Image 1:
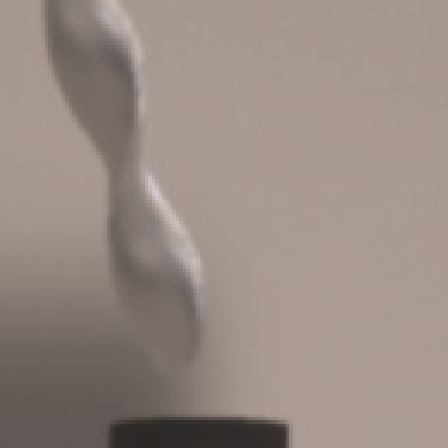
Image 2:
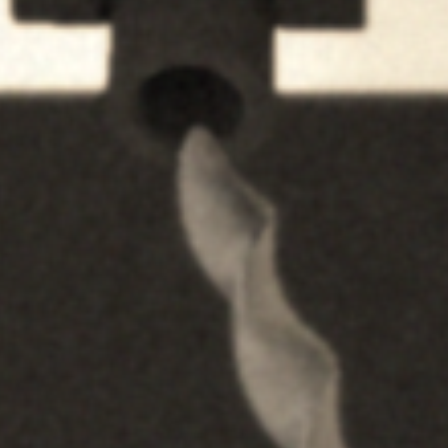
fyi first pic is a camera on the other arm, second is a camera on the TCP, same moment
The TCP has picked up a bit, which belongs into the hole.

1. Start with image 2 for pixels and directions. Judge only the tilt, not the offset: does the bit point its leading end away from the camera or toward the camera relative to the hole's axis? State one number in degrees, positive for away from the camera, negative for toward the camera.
11
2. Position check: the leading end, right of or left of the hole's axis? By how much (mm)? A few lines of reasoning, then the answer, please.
Leading end at [206, 160], hole at [190, 110]
Gap along the axis ≈ 5.8 mm
Pushed straight in, it lands at [207, 116]
Its miss has a component of 17.8 px right
Scale that way ≈ 10.23 px/mm
Offset = 17.8 / 10.23 = 1.7 mm
So: Right, 1.7 mm
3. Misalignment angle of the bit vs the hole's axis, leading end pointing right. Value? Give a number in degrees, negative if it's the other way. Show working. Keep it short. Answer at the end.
Leading end at [206, 160]
30 mm back along its center line: [287, 365]
If it were straight, that would be at [197, 410]
The difference has a component of 86.7 px right
At about 11.36 px/mm, that's 86.7 / 11.36 = 7.6 mm
Its rear end leans asin(7.6 / 30) = 15° that way, so its leading end points left
So: -15
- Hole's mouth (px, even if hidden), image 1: [199, 426]
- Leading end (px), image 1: [182, 366]
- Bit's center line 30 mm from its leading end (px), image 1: [93, 50]
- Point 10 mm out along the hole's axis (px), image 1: [199, 320]
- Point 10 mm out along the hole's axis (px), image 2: [187, 186]
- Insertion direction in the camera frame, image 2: [-0.05, -0.86, 0.51]
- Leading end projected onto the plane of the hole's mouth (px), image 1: [181, 427]
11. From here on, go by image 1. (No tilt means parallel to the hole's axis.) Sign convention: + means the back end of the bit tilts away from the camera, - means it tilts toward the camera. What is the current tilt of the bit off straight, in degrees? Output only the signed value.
-9
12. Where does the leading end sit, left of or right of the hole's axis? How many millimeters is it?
Left, 1.7 mm
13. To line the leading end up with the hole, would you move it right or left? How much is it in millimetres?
Right, 1.7 mm
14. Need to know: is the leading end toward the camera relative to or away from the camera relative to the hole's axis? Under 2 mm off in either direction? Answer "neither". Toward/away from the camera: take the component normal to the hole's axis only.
neither
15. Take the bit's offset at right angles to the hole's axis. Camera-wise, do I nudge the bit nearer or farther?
nearer
